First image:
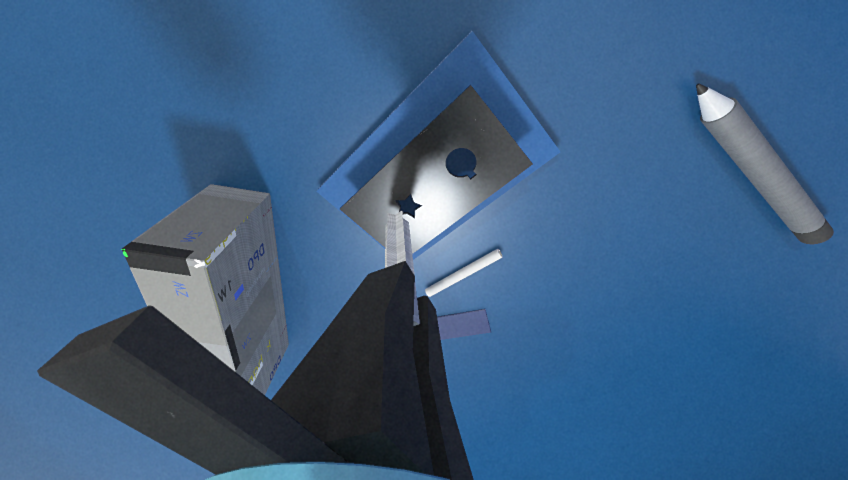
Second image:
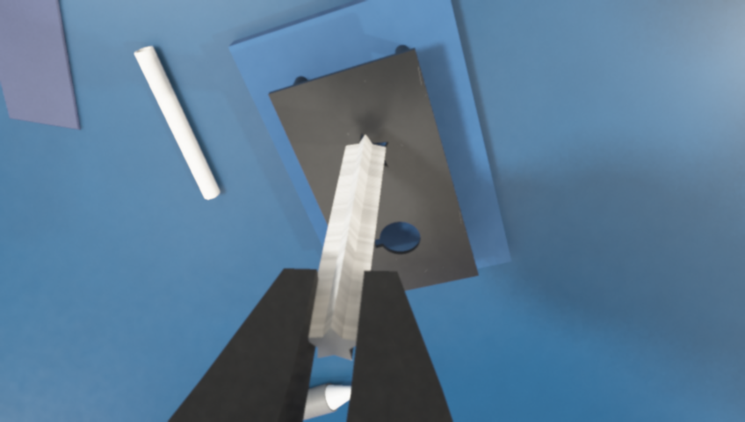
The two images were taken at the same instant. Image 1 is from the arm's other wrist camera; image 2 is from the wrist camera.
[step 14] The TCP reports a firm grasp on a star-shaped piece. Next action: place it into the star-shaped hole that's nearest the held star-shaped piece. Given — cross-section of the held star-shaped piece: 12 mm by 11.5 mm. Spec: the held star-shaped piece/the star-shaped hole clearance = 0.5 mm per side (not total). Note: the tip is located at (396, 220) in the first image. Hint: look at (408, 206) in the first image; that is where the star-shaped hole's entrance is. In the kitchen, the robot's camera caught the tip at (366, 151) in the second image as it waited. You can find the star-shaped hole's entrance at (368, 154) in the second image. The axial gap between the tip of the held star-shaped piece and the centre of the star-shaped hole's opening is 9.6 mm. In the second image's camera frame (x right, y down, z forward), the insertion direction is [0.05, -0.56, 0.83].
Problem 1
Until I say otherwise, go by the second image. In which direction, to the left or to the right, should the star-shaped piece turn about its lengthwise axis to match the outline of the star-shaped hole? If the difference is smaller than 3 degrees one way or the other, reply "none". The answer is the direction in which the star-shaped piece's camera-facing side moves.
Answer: Left
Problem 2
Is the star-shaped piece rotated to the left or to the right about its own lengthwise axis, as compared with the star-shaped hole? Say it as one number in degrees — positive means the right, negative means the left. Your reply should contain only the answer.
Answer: 18
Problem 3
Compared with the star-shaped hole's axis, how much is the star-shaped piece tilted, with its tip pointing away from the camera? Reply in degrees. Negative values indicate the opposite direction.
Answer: -8
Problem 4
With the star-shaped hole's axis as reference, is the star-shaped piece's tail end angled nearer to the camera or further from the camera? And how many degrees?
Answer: Further, 8 degrees
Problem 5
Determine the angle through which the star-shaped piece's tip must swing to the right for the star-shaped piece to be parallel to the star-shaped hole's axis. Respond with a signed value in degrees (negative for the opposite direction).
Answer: -1
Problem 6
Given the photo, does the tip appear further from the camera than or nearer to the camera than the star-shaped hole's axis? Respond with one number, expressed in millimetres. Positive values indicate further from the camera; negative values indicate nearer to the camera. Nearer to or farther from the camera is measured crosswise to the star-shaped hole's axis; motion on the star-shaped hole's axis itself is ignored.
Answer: -5.8
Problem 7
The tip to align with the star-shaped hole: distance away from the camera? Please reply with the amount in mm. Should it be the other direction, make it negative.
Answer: 5.8
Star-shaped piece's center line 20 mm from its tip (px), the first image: (397, 242)
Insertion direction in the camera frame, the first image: [0.05, -0.56, 0.83]
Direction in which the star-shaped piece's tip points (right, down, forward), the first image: [-0.09, -0.54, 0.84]
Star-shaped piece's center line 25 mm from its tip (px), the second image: (356, 205)
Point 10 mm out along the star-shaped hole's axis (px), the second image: (367, 169)
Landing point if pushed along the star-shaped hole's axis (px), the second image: (367, 138)
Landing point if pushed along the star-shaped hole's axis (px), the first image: (398, 211)
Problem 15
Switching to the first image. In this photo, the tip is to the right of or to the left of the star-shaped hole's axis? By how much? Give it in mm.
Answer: Left, 4.5 mm
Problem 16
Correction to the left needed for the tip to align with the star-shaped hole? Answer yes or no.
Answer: No
